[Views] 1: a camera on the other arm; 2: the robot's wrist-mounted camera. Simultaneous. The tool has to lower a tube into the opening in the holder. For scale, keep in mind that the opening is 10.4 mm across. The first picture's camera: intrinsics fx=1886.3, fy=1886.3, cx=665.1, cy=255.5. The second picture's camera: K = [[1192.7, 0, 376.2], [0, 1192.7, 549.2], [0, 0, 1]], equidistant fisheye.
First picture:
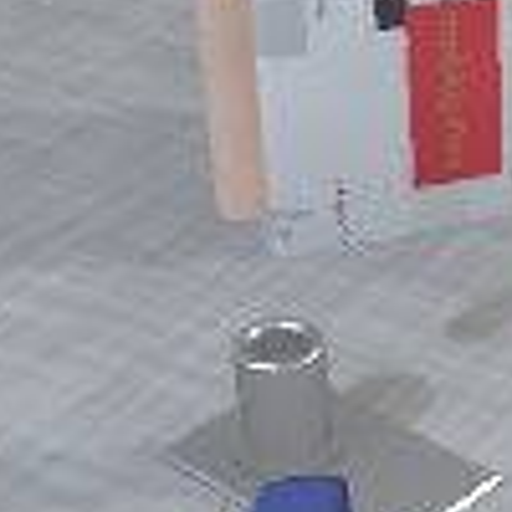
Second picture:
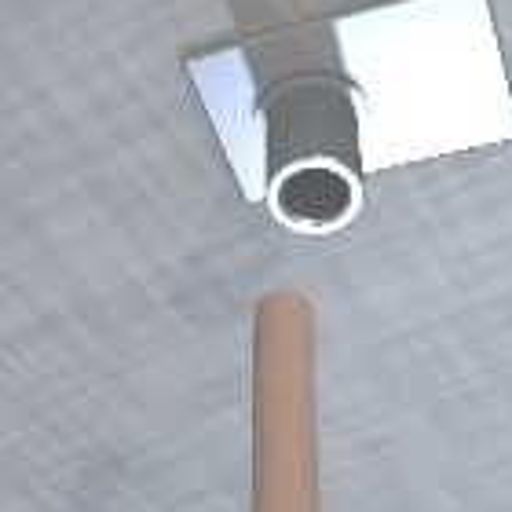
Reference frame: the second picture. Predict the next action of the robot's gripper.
Shift the tube 5.1 mm right and 1.7 mm towards the camera. Then push it straight in.
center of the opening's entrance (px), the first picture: (278, 341)
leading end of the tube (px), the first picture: (243, 207)
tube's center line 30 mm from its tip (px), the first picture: (226, 43)
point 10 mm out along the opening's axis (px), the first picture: (273, 292)
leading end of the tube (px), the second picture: (283, 312)
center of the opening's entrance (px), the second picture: (314, 197)
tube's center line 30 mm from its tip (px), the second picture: (285, 473)
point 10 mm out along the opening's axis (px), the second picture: (316, 237)
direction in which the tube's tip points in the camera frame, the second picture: [-0.06, -0.82, 0.57]
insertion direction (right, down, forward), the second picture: [-0.06, -0.82, 0.57]
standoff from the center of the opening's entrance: 24.8 mm
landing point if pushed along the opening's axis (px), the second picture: (282, 206)
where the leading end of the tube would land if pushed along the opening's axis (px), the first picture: (256, 330)
